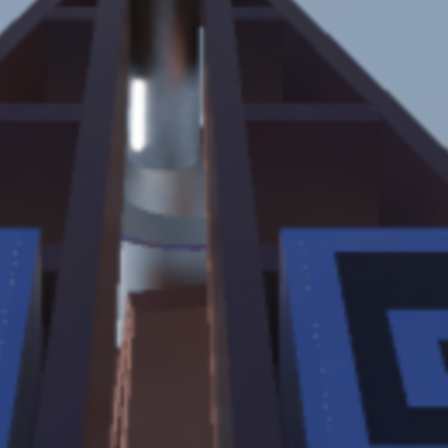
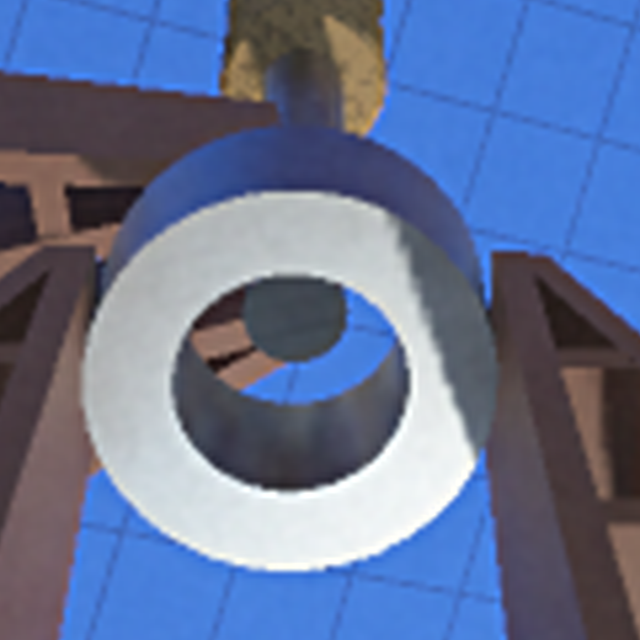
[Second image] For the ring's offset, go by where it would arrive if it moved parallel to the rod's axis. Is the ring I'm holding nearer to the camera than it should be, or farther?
It's nearer than it should be.
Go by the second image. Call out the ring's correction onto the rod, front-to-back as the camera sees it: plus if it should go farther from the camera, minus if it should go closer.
+2.1 mm
